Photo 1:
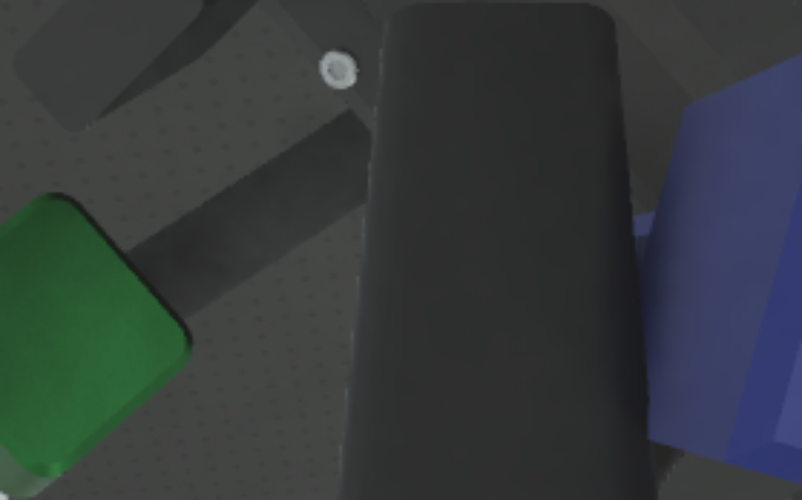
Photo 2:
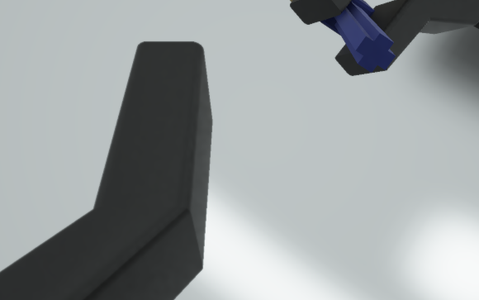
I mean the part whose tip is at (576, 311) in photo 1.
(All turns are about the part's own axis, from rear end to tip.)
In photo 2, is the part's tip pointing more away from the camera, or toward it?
Toward
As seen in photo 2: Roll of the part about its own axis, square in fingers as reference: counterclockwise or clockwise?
Counterclockwise
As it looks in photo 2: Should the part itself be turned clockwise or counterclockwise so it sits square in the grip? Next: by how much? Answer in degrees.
Clockwise, 16°
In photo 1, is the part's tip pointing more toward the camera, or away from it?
Away
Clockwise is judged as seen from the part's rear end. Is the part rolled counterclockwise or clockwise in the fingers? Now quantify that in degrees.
Clockwise, 16°
